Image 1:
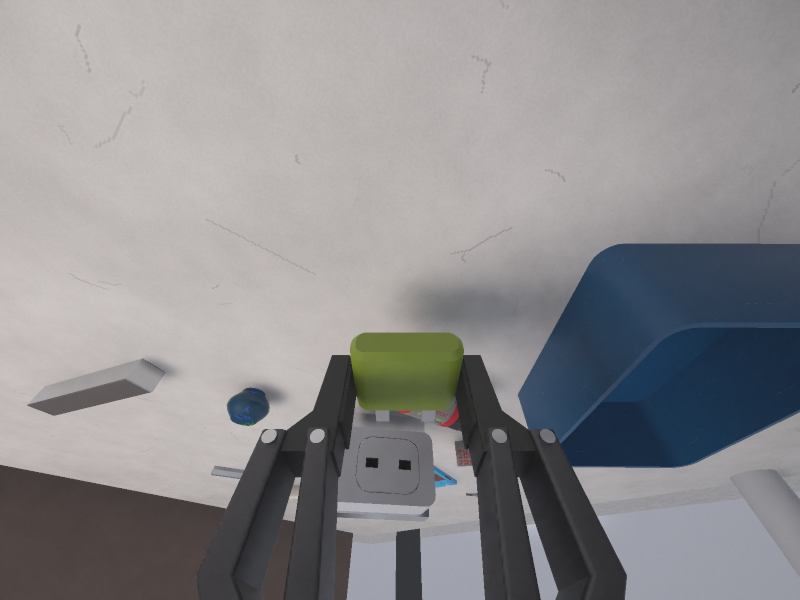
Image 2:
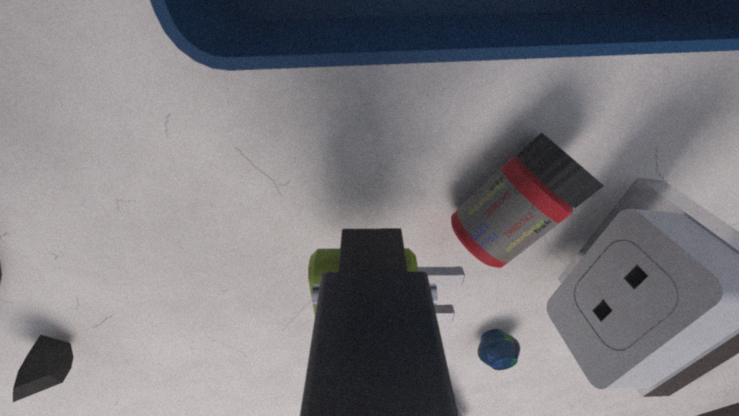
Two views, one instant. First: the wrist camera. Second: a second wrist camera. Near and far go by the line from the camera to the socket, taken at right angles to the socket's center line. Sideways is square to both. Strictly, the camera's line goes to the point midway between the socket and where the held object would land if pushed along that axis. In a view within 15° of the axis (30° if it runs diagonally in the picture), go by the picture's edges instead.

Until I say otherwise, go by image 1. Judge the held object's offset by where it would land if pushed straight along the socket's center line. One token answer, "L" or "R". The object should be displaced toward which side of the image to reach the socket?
R
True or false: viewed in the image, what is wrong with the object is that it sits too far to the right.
False
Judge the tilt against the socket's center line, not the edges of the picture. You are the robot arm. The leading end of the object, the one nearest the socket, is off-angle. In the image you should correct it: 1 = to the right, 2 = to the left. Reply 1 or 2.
2
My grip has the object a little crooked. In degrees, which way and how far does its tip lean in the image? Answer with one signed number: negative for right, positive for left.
-11.7°
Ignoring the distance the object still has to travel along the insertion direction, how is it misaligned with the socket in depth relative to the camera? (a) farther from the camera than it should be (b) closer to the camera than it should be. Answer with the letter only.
b
